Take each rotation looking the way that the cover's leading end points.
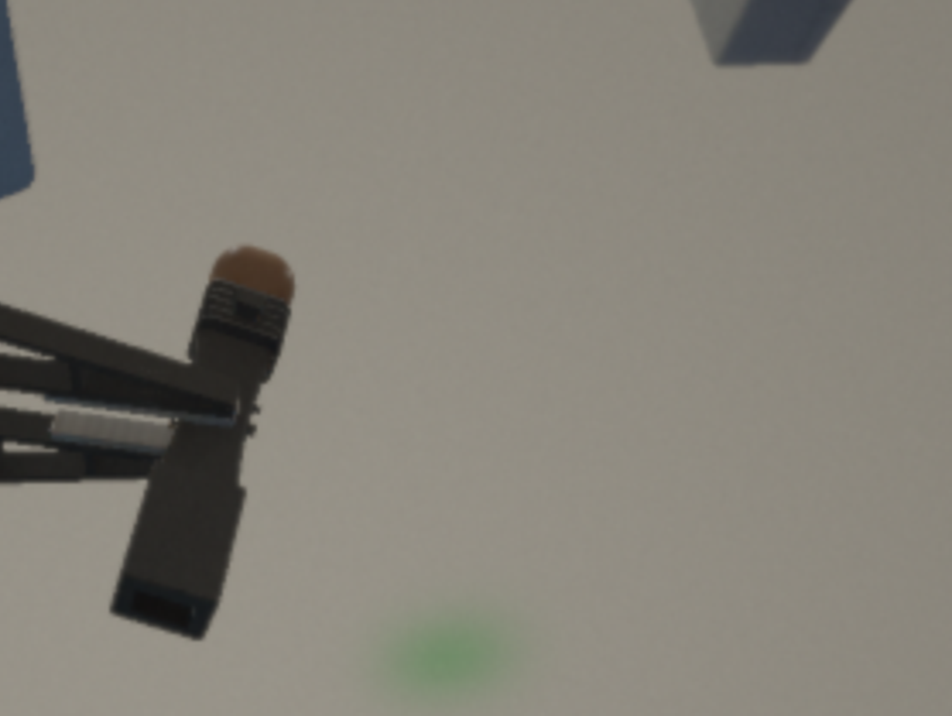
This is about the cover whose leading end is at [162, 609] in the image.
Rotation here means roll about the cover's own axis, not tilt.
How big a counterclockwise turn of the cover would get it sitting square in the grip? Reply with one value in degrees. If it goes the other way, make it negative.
-14
